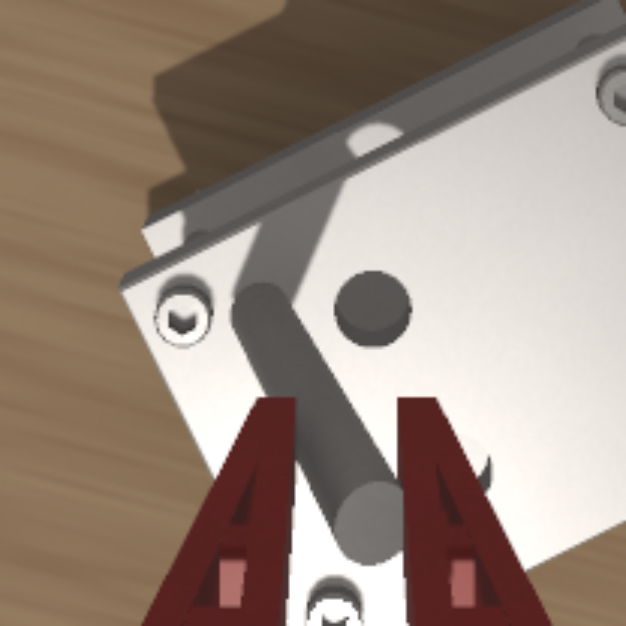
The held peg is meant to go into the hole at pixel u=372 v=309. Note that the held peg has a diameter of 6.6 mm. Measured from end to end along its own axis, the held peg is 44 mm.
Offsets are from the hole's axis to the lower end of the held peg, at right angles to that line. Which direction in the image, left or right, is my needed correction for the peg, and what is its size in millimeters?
Right, 12.3 mm
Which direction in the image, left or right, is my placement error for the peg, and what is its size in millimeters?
Left, 12.3 mm
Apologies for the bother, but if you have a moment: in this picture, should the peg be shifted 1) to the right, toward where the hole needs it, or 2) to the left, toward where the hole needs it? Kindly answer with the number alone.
1
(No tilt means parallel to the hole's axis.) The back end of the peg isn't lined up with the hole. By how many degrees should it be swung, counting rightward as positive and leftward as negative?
-15°
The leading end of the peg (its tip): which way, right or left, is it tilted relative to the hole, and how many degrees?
Left, 15°
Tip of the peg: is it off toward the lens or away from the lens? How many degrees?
Away from the lens, 2°
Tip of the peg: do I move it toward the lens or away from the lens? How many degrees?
Toward the lens, 2°
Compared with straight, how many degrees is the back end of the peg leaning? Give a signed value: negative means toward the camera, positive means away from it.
-2°
